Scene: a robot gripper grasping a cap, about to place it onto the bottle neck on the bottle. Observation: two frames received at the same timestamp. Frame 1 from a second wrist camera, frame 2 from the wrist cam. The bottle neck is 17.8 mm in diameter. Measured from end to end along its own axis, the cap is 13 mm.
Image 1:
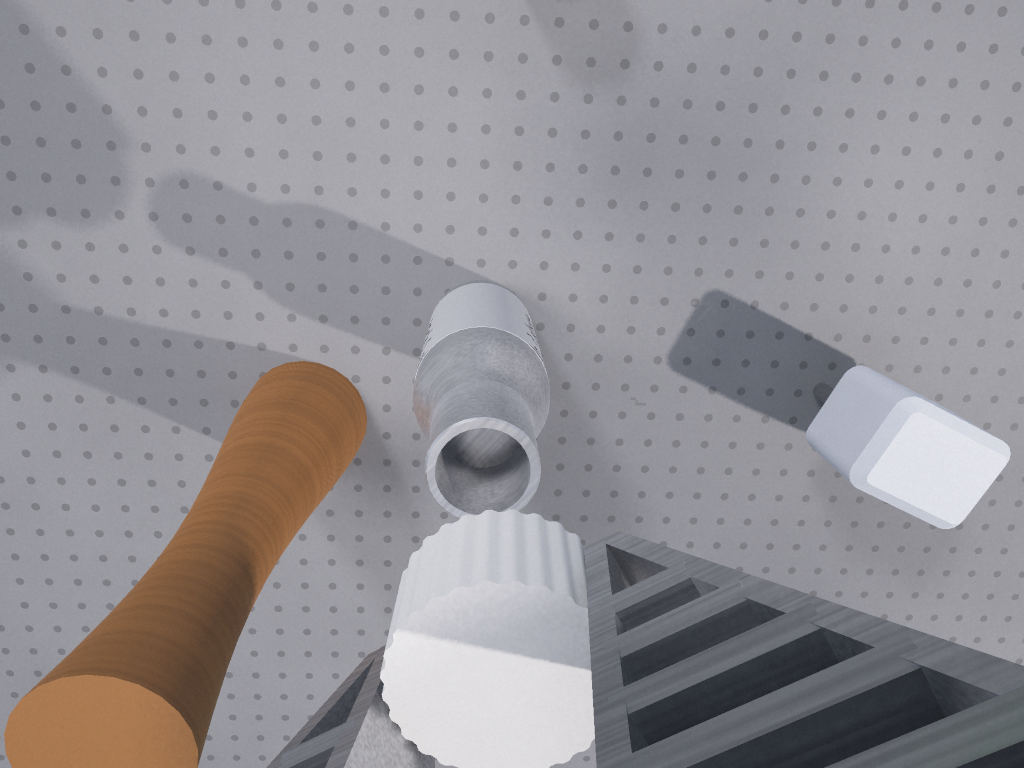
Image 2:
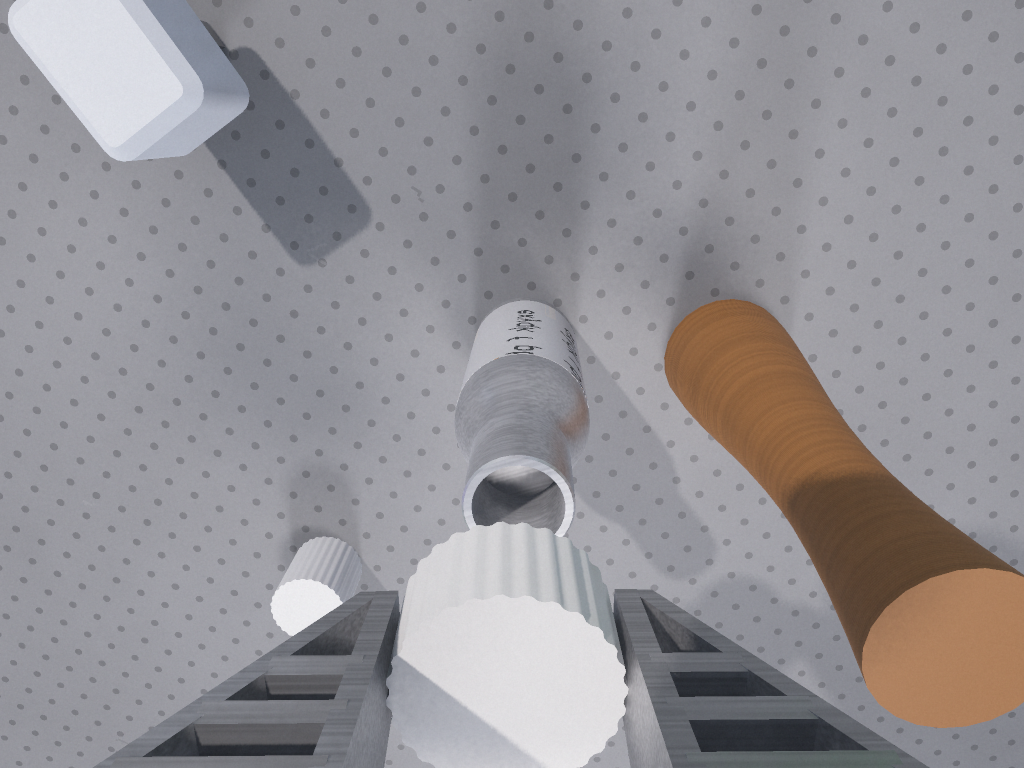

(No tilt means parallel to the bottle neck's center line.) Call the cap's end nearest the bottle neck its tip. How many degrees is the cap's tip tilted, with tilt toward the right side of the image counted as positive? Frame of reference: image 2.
-2°
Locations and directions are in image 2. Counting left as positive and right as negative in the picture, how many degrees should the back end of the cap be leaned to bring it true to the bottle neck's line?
2°
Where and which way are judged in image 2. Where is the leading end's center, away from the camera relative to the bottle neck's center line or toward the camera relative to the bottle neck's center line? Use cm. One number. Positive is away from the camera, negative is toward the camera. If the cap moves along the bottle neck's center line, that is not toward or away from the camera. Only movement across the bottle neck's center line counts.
-0.29
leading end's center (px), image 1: [503, 601]
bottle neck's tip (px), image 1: [482, 472]
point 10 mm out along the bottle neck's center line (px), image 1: [483, 503]
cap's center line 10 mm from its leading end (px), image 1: [502, 662]
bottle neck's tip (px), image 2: [518, 508]
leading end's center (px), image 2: [506, 612]
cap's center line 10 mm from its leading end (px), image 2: [506, 674]
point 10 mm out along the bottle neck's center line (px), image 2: [516, 543]
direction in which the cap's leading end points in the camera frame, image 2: [-0.01, -0.34, 0.94]
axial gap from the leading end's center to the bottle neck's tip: 2.93 cm
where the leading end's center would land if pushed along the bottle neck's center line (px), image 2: [513, 490]
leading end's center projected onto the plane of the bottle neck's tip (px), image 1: [496, 485]
